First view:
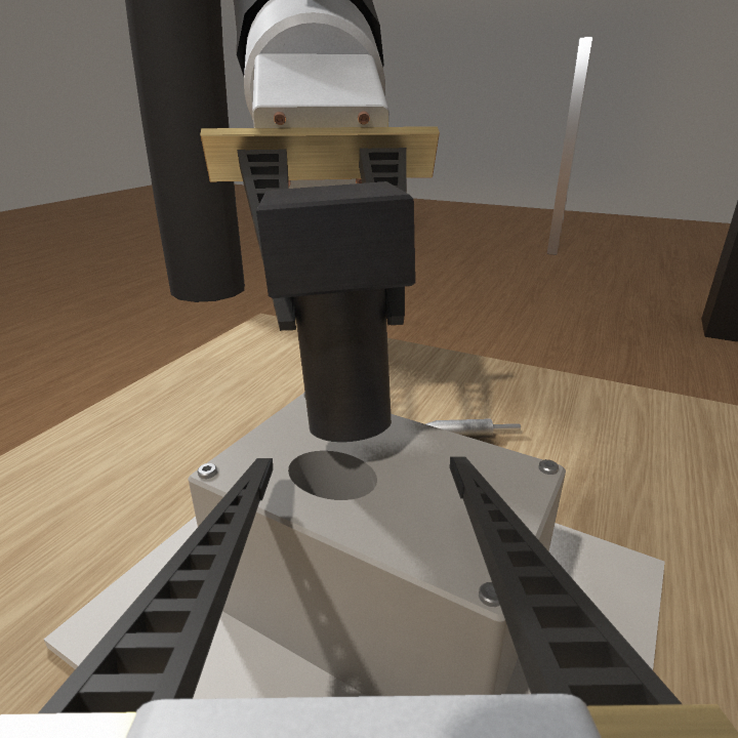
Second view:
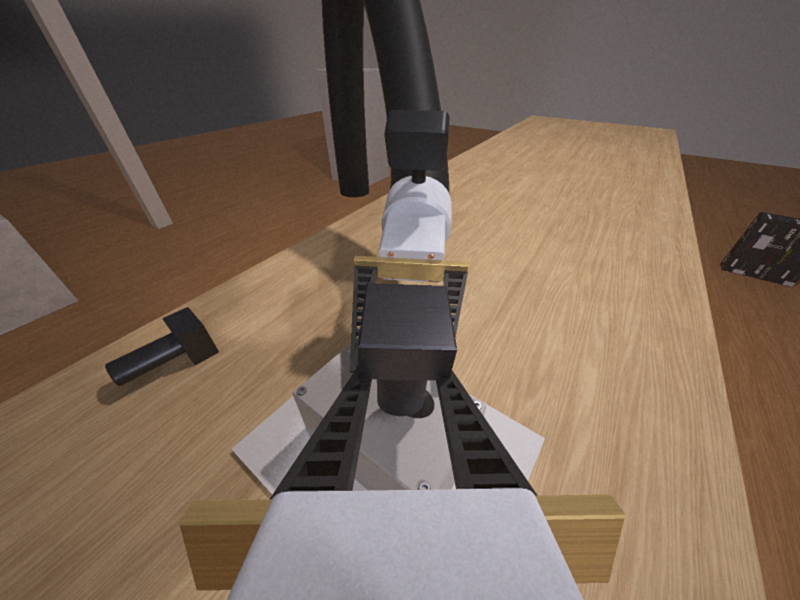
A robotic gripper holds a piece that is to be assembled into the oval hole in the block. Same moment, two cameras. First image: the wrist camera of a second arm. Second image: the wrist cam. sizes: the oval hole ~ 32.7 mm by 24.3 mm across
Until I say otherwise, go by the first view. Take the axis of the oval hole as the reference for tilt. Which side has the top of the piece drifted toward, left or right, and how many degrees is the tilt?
Left, 3°
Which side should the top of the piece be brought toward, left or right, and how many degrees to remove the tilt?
Right, 3°
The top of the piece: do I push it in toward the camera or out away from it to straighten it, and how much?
In toward the camera, 3 degrees
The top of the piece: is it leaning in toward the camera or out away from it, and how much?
Out away from the camera, 3 degrees
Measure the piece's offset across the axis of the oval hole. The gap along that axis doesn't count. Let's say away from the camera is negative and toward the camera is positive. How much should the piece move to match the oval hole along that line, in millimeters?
+9.7 mm
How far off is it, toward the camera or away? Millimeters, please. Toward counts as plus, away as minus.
-9.7 mm
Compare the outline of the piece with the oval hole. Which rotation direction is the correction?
Clockwise
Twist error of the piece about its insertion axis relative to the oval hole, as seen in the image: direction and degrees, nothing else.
counterclockwise 37°
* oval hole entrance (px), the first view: (332, 473)
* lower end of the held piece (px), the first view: (350, 427)
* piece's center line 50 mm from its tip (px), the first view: (339, 288)
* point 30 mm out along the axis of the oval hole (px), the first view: (328, 398)
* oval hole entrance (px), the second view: (411, 399)
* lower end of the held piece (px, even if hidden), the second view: (400, 401)
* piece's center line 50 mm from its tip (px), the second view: (404, 351)
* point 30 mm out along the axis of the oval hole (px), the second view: (412, 371)
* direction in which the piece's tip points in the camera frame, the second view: [-0.06, 0.74, 0.68]
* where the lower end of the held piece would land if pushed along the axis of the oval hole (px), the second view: (400, 412)
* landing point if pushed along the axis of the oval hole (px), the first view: (351, 455)
